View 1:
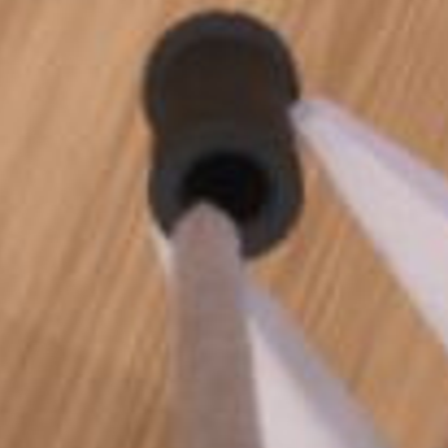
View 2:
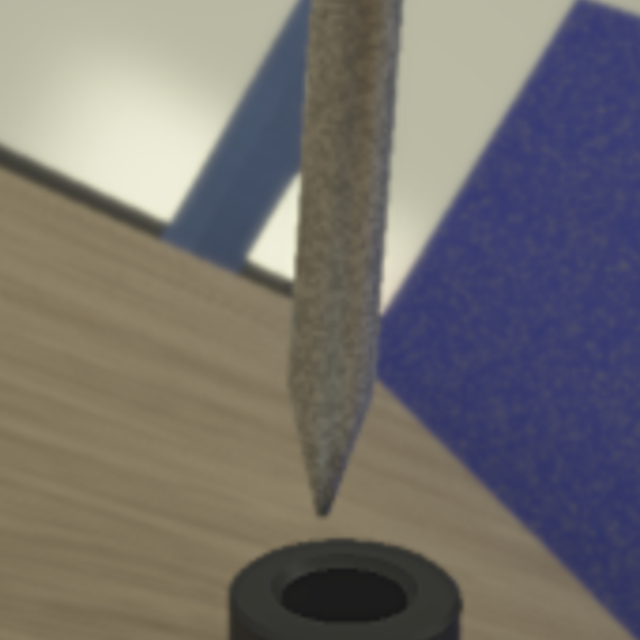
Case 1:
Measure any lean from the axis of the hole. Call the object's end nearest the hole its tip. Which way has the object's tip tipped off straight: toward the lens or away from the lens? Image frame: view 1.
Away from the lens, by 5°.
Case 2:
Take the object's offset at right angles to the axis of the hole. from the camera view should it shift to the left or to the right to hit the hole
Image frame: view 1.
to the right
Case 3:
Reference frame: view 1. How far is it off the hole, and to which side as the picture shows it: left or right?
2.2 mm to the left
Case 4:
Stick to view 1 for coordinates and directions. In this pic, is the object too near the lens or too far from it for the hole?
Too near
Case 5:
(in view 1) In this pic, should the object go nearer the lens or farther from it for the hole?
Farther
